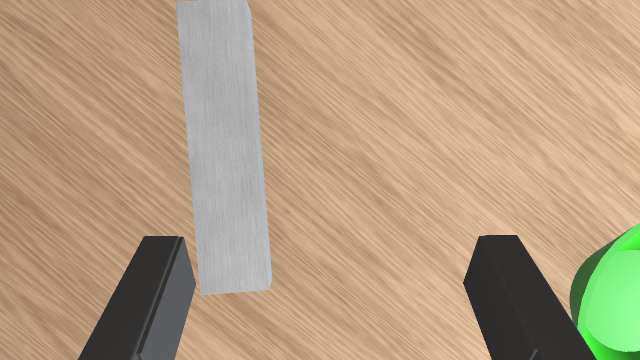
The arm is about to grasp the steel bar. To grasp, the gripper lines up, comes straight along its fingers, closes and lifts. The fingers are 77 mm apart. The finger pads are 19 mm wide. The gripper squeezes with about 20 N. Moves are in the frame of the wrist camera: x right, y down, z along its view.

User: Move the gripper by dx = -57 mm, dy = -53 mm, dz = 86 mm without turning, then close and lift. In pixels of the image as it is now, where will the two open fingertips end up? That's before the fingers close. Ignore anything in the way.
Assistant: [130, 116] and [289, 116]

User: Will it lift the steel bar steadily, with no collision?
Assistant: No
